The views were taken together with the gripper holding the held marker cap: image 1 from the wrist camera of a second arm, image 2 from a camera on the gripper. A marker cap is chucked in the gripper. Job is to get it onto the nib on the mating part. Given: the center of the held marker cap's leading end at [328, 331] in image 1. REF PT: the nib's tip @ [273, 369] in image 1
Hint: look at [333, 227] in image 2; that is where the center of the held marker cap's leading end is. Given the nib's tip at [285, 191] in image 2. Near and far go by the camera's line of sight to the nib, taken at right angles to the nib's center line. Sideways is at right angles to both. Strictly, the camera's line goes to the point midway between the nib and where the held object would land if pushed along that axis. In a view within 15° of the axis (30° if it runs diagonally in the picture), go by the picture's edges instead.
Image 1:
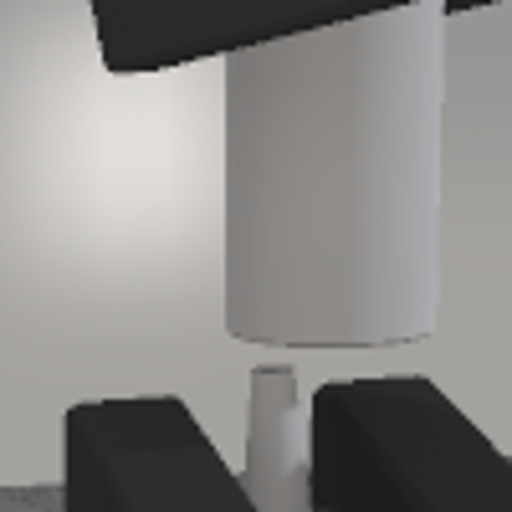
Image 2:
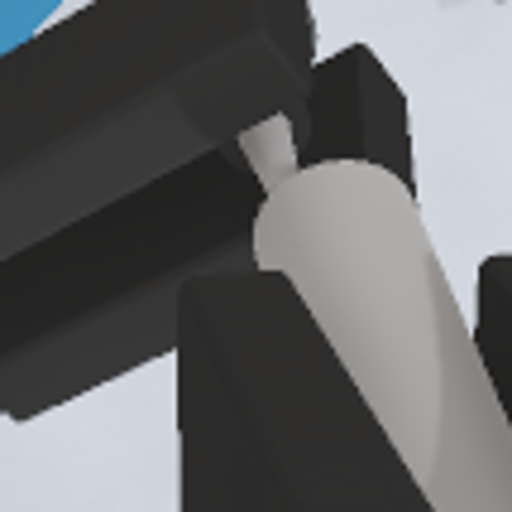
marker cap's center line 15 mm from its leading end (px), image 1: [332, 80]
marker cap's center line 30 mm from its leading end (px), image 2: [430, 491]
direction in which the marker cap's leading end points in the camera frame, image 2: [-0.03, -0.58, 0.82]
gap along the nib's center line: 1.8 mm
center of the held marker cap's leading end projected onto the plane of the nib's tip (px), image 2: [328, 214]
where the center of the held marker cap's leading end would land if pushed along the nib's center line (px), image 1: [329, 360]
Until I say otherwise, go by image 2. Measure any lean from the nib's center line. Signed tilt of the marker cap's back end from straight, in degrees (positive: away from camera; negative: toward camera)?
+2°
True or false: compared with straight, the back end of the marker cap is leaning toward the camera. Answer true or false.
false
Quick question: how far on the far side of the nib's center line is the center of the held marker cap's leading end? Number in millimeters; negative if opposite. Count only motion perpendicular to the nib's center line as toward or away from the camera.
3.3
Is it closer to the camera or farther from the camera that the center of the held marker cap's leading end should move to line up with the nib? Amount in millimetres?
closer, 3.3 mm
